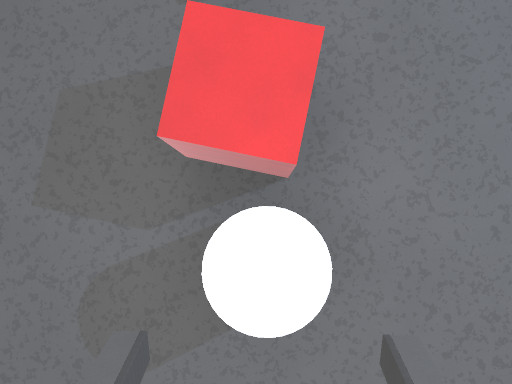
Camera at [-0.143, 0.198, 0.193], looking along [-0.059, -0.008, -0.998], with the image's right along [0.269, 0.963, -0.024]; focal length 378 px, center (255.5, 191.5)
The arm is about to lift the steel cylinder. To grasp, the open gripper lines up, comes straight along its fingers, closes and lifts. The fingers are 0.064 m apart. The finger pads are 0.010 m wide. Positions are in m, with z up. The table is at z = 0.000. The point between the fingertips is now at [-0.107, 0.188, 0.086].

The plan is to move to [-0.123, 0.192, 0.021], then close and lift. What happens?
It's held firmly, and lifts cleanly.

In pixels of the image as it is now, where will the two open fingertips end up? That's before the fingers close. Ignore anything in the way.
[193, 257] and [334, 258]

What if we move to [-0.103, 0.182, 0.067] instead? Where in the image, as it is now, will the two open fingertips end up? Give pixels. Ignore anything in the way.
[154, 343] and [349, 346]

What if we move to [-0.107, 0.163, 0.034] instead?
[129, 316] and [282, 319]

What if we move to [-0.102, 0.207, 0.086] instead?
[219, 344] and [452, 348]
